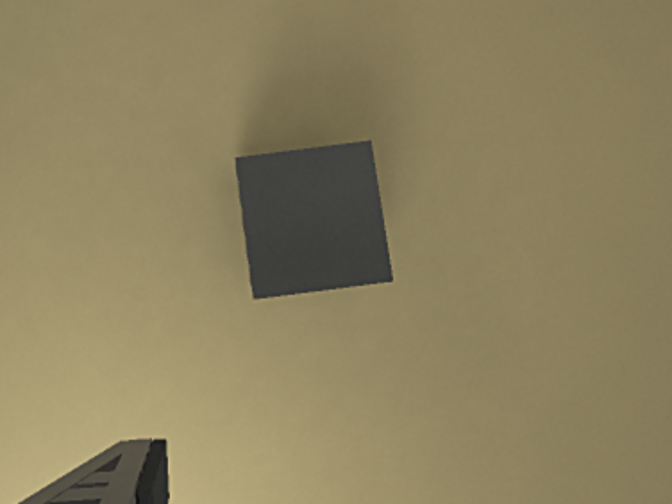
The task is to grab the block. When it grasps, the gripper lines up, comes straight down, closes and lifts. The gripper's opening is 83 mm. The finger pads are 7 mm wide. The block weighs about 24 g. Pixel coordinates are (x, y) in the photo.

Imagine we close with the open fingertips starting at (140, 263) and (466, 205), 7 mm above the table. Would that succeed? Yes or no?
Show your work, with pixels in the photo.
Way in: clear.
The fingers overlap it by 20 mm from their tips.
Width at the pads: 30 mm
Once gripped, the pads press on it head-on.
Weight: about 24 g
Center of mass: (306, 216), 4 mm horizontally from the middle of where it's gripped
The pads can hold that.
Answer: Yes
